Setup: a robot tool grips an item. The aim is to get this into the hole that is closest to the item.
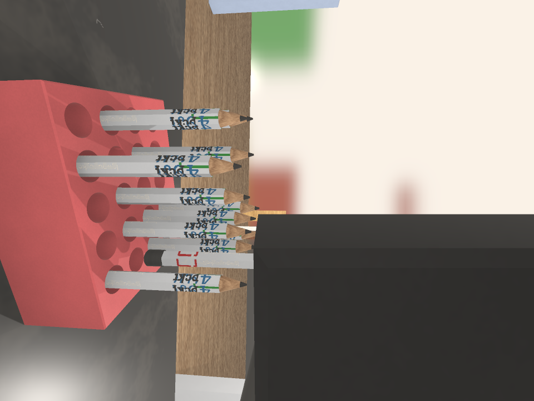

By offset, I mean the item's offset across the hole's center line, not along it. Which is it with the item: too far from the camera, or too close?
Too close to the camera, 3.0 mm.
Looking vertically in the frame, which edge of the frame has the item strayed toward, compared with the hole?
The top edge
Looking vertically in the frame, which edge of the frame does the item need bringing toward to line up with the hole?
The bottom edge
